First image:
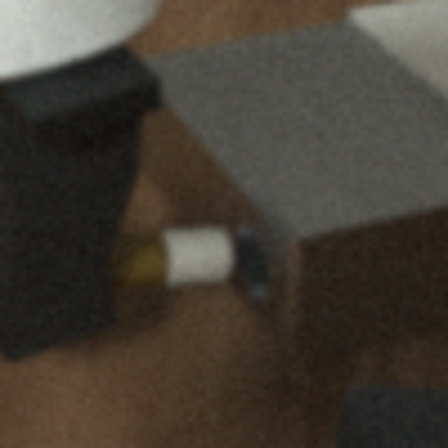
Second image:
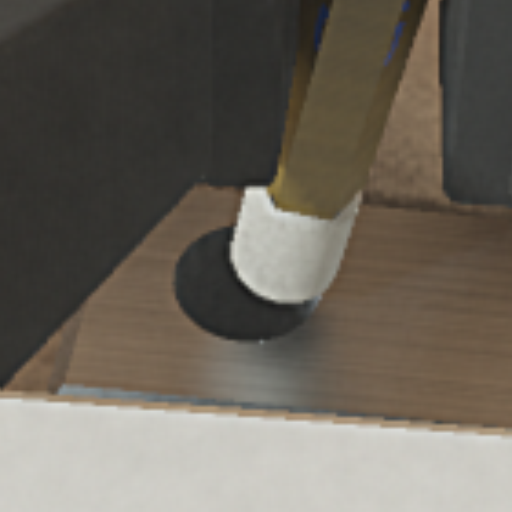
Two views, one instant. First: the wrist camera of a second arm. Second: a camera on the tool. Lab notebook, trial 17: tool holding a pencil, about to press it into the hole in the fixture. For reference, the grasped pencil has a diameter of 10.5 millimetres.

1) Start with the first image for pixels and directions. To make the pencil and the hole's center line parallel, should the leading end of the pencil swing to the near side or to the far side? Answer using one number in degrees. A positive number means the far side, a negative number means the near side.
0
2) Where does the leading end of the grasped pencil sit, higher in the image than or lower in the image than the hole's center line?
higher
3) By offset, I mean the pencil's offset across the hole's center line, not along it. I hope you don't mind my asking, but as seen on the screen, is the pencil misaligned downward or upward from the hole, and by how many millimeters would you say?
Upward, 3 mm
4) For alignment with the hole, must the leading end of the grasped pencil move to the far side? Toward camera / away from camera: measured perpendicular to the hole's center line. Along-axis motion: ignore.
no
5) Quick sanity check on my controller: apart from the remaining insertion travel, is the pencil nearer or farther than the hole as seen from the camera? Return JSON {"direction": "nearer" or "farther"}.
{"direction": "farther"}
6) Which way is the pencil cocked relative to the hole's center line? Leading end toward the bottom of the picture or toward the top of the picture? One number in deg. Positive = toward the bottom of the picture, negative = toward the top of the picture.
9
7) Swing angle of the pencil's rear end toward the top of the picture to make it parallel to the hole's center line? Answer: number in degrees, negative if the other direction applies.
-9
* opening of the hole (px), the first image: [252, 262]
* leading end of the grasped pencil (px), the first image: [225, 254]
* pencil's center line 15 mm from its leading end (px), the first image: [152, 259]
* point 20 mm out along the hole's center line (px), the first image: [157, 284]
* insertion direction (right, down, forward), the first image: [0.95, -0.25, 0.18]
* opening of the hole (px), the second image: [247, 280]
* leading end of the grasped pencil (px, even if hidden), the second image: [283, 260]
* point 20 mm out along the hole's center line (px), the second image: [264, 126]
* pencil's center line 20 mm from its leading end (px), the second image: [324, 124]
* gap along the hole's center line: 4 mm
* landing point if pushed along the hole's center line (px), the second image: [279, 290]
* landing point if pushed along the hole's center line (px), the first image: [245, 249]
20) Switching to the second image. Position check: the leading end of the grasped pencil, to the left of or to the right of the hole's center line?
right
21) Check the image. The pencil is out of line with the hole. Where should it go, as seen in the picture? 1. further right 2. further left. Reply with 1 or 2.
2
